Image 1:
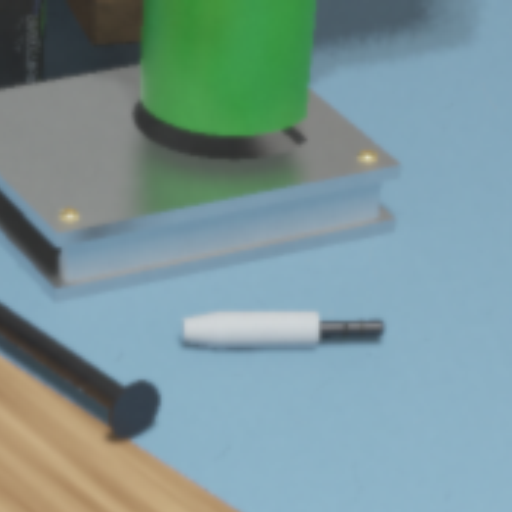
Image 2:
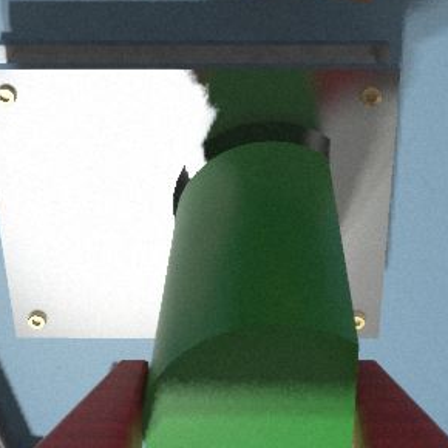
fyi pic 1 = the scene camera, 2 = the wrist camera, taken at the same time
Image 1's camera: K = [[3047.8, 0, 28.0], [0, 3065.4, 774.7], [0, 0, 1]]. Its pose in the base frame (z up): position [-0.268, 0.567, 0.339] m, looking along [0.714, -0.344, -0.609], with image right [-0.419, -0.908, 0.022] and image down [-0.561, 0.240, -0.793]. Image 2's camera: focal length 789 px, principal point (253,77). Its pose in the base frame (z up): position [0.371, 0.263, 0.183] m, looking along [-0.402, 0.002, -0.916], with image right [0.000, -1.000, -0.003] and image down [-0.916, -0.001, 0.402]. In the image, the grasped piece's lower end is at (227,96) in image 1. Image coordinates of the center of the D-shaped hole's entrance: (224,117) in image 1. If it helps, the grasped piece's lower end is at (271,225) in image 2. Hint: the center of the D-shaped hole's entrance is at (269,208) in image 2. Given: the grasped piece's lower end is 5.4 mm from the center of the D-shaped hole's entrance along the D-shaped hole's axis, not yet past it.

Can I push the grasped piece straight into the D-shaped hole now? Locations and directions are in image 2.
Yes. It's lined up and straight, so push it straight in.
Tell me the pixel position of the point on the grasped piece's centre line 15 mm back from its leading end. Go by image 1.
(231,31)
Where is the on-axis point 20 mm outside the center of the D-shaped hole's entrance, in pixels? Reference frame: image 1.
(229,32)
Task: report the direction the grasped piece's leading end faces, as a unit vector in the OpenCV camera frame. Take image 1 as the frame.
[-0.02, 0.79, 0.61]
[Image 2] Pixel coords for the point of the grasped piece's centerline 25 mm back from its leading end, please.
(273,307)
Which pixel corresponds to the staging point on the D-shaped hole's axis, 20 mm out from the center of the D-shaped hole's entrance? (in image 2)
(271,267)
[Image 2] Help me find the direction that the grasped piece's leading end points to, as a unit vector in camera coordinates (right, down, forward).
[0.01, -0.40, 0.92]
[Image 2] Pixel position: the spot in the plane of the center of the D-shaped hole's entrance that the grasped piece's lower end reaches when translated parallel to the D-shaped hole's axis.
(270,210)
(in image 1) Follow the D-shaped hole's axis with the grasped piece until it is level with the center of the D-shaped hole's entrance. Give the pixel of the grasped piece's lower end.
(226,118)
